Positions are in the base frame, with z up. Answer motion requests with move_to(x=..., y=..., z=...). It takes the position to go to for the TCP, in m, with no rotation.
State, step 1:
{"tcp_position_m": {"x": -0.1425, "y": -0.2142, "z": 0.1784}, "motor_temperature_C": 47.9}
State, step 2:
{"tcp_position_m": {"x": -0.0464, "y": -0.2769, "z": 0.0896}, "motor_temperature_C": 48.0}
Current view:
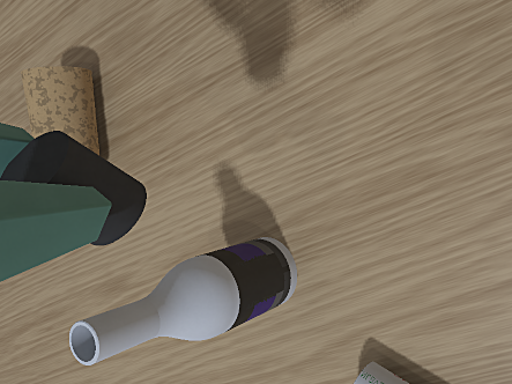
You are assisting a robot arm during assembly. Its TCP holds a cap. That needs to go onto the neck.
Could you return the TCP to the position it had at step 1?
move_to(x=-0.1425, y=-0.2142, z=0.1784)

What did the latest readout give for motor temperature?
48.0 C
